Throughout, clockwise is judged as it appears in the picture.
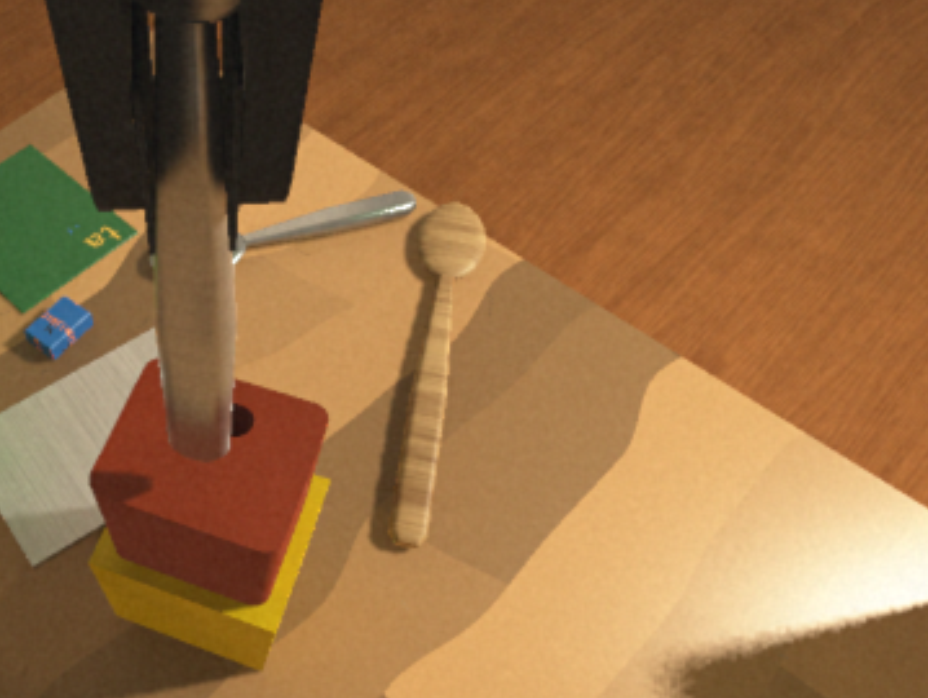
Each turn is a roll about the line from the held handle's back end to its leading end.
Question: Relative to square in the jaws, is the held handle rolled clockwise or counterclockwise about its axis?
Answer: Clockwise
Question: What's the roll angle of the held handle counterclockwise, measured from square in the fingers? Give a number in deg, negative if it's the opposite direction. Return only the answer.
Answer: -18
